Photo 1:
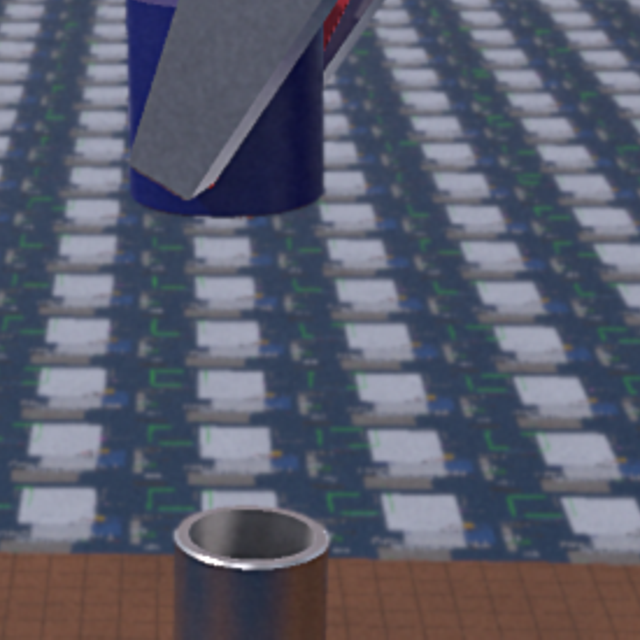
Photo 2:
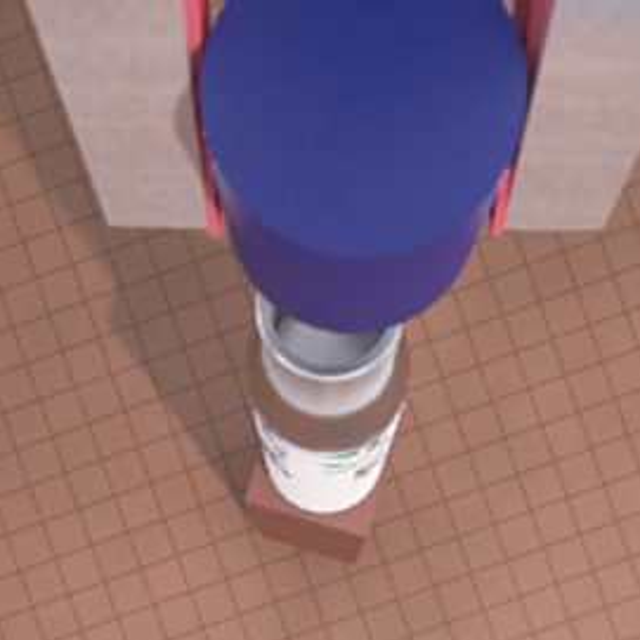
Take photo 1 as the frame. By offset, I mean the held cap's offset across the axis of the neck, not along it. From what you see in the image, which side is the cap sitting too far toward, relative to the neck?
The left

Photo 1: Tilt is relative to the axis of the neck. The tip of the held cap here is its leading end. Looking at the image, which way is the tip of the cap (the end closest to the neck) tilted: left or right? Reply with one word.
right

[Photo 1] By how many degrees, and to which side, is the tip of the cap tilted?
2° to the right
